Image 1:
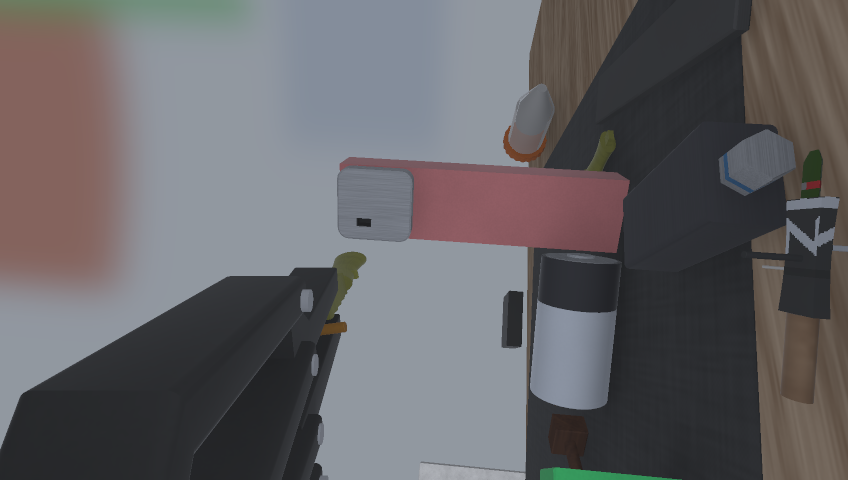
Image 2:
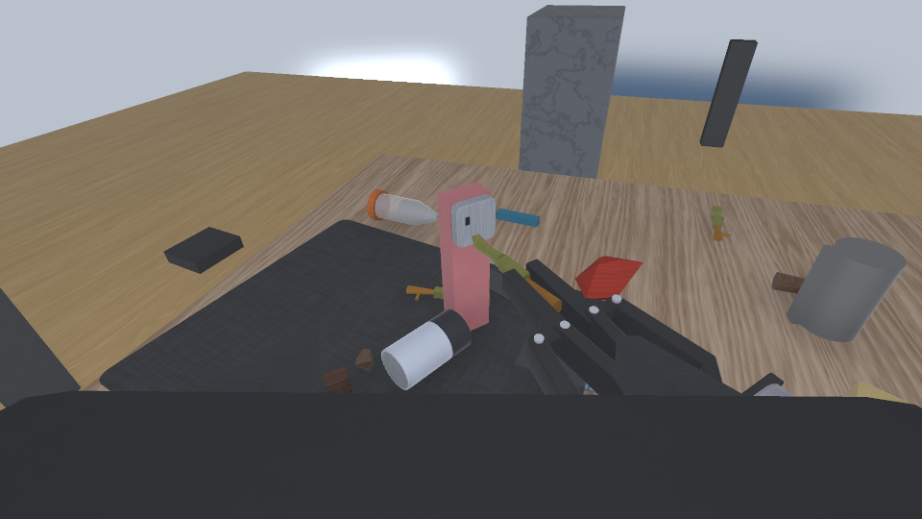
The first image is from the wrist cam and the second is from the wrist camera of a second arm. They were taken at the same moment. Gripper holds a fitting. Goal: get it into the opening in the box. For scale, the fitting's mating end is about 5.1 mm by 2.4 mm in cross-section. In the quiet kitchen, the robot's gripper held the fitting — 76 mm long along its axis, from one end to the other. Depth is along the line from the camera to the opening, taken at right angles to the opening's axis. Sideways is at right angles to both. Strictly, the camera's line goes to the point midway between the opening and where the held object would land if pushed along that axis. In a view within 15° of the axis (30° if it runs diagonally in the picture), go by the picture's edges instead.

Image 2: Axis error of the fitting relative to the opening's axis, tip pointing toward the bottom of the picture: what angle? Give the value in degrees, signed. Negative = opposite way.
+1
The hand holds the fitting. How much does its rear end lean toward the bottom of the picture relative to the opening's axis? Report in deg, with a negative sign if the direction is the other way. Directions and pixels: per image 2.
-1
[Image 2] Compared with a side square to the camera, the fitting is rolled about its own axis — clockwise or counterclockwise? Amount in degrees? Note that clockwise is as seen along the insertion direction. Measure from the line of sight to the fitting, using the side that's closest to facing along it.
Unclear from this view: probably between 41° clockwise and 0°. A closer look or another angle would help.
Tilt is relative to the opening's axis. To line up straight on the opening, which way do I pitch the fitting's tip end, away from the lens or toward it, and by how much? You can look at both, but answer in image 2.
Away from the lens, 2°
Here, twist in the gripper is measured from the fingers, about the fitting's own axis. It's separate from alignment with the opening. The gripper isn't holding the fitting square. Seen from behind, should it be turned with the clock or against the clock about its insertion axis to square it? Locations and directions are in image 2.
It should be turned with the clock.
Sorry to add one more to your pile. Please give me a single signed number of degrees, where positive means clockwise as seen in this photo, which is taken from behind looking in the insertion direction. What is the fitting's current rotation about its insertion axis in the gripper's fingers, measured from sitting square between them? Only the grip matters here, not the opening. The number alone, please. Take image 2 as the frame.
-10
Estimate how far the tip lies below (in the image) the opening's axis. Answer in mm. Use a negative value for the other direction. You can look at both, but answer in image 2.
+6.1
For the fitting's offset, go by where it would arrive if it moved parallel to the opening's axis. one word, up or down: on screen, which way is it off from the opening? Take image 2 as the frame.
down
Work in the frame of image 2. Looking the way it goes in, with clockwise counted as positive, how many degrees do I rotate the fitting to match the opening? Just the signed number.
+13
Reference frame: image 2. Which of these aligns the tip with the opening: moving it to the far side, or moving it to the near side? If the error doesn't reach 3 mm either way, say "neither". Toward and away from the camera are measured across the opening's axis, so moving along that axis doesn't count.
far side
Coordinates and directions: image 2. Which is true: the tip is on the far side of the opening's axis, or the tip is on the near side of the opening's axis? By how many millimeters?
near side, 5.2 mm
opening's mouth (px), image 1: [363, 222]
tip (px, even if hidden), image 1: [353, 256]
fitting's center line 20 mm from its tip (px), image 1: [341, 274]
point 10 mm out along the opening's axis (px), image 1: [359, 229]
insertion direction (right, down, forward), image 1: [0.08, -0.32, 0.94]
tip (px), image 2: [473, 238]
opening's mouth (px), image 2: [467, 221]
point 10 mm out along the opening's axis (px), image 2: [475, 227]
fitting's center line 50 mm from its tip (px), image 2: [524, 280]
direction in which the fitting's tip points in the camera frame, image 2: [-0.54, -0.48, 0.69]
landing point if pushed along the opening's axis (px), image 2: [457, 224]
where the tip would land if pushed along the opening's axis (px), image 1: [363, 239]
